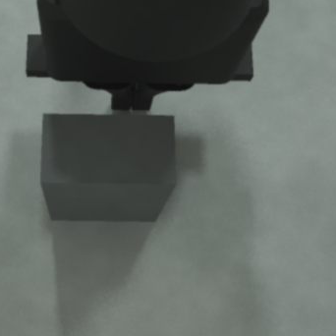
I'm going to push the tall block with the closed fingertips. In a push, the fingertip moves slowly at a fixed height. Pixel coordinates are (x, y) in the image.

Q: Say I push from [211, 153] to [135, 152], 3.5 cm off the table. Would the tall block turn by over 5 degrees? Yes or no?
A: Yes

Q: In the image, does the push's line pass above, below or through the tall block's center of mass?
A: Above it

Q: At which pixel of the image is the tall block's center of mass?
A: [105, 174]

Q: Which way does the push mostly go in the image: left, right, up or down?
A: left
